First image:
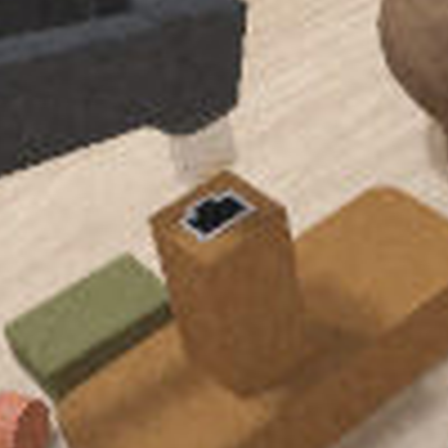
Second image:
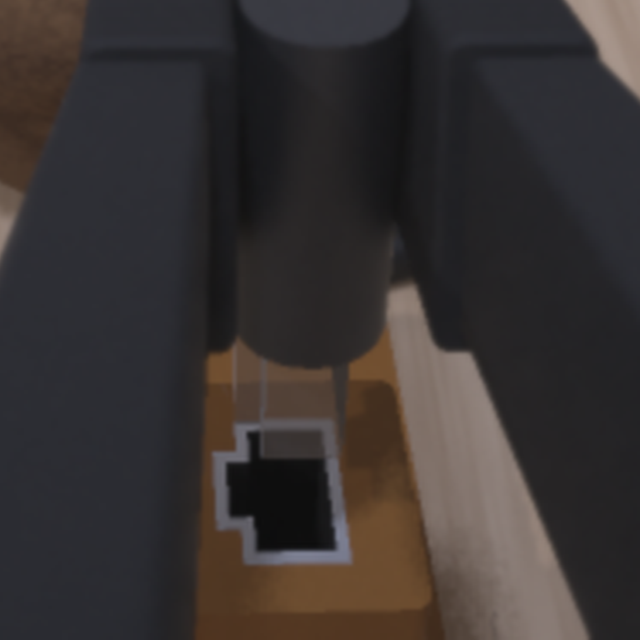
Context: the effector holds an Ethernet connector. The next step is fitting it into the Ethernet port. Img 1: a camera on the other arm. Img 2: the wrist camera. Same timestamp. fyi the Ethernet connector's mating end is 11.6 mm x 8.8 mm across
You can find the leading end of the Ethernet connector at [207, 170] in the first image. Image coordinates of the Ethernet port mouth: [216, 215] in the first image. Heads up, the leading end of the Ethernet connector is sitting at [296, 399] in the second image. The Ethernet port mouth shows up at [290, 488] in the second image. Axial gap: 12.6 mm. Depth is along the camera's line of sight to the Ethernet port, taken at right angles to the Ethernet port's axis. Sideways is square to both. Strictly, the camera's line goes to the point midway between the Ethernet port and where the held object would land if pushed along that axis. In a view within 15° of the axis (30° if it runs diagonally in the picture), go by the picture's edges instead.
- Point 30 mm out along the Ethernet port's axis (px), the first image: [192, 102]
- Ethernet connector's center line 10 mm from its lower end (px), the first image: [198, 132]
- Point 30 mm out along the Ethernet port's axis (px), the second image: [302, 259]
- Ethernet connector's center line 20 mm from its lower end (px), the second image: [305, 237]
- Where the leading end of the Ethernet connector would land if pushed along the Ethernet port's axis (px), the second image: [292, 488]
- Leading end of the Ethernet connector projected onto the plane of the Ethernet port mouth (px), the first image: [217, 215]
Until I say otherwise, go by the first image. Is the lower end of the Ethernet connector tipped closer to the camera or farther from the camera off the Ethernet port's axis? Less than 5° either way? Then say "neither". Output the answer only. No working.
neither
